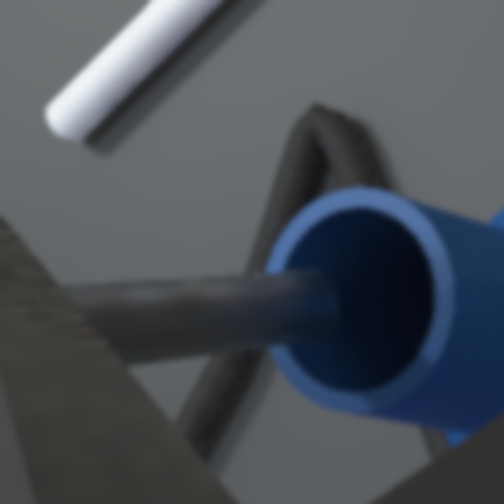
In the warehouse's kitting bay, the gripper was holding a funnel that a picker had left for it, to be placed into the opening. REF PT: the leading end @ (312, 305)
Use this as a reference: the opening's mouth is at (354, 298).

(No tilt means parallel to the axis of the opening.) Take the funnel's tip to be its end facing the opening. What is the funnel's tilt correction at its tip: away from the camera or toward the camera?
The tip needs 4° away from the camera.
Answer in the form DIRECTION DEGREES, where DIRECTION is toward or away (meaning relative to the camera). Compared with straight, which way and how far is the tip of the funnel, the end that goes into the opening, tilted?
toward 4
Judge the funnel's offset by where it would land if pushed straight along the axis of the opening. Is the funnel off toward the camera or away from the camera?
away from the camera
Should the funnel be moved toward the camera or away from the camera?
toward the camera
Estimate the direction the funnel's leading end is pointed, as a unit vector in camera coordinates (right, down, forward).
[0.78, 0.06, 0.62]
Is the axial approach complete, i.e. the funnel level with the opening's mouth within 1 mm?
Yes
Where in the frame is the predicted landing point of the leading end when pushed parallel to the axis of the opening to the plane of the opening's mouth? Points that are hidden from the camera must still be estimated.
(319, 307)
